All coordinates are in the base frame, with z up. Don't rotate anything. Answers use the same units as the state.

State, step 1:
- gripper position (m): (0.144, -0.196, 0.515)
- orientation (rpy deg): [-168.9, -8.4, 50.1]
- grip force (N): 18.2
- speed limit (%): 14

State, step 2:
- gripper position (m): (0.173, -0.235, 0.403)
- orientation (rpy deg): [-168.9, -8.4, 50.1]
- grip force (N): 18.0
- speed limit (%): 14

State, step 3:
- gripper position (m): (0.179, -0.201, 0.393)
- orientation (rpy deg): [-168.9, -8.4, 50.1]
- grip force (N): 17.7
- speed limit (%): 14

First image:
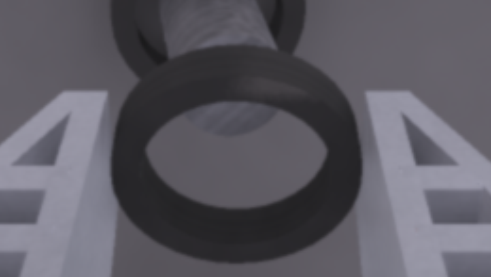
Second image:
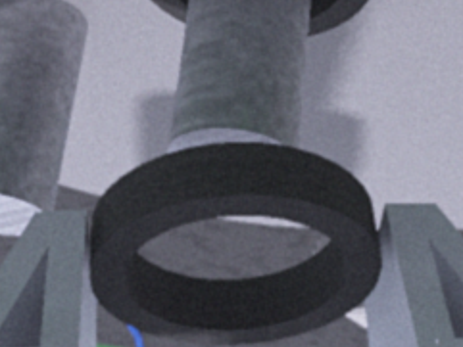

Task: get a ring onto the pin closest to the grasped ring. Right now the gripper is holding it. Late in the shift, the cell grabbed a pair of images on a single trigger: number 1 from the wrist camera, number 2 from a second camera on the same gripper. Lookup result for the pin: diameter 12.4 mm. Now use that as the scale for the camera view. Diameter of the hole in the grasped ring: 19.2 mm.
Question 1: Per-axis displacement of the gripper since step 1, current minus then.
(0.035, -0.005, -0.122)
